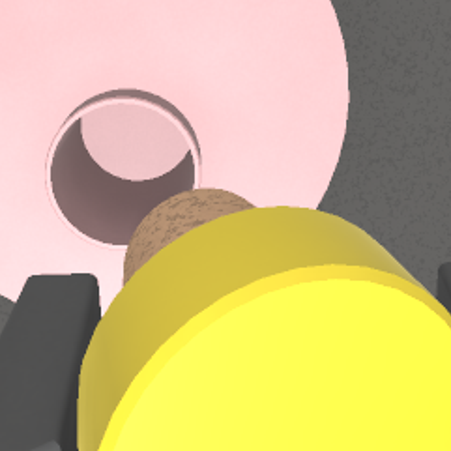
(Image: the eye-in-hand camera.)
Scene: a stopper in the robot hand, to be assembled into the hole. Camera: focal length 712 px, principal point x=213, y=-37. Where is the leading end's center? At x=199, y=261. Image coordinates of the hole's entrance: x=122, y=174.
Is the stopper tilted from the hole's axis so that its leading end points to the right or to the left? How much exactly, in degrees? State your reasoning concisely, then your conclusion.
Leading end at x=199, y=261
30 mm back along its center line: x=265, y=393
If it were straight, that would be at x=200, y=381
The difference has a component of 67.2 px to the right
At about 8.63 px/mm, that's 67.2 / 8.63 = 7.8 mm
Its tail end leans asin(7.8 / 30) = 15° that way, so its leading end points to the left
=> 15° left
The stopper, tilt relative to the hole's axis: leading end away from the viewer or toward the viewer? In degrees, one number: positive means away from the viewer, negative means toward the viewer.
-2
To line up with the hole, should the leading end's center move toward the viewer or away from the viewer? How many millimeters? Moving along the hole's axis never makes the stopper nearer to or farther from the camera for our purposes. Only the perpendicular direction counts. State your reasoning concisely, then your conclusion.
Leading end at x=199, y=261, hole at x=122, y=174
Gap along the axis ≈ 43.3 mm
Pushed straight in, it lands at x=198, y=169
Its miss has a component of 14.9 px toward the viewer
Scale that way ≈ 4.55 px/mm
Offset = 14.9 / 4.55 = 3.3 mm
=> 3.3 mm away
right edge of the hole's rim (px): x=194, y=184
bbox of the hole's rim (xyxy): [51, 103, 194, 244]
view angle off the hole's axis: 20°
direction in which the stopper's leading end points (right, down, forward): [-0.28, -0.11, 0.95]
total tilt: 15°
